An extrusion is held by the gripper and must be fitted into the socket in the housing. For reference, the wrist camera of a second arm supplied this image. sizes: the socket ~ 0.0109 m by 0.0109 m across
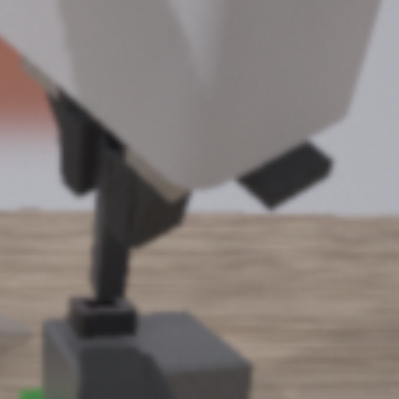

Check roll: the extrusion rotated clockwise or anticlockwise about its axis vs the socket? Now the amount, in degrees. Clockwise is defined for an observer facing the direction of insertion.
Unclear from this view: probably between 13° clockwise and 40° anticlockwise. A closer look or another angle would help.
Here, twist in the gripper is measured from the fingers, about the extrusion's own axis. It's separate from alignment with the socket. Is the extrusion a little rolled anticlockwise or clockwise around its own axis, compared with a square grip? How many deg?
Unclear from this view: somewhere between 58° clockwise and 5° clockwise. A closer look or another angle would help.
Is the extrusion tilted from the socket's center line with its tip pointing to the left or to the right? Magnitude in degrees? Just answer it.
3° left
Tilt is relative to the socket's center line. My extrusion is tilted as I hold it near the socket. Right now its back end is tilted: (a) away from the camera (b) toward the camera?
b
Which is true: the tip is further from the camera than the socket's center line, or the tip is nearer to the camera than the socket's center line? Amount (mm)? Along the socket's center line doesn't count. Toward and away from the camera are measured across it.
Hard to tell from this view: probably between 14.0 mm nearer and 3.0 mm further. I'd look again from closer, or from another side.
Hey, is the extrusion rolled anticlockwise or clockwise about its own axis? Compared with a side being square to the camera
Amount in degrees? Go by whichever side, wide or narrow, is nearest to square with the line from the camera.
Unclear from this view: probably between 5° anticlockwise and 58° anticlockwise. A closer look or another angle would help.
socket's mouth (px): (102, 303)
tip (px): (107, 288)
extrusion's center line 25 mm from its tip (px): (112, 236)
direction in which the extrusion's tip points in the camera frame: [0.01, 0.64, 0.77]
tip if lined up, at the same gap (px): (102, 288)
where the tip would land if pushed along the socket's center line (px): (107, 302)
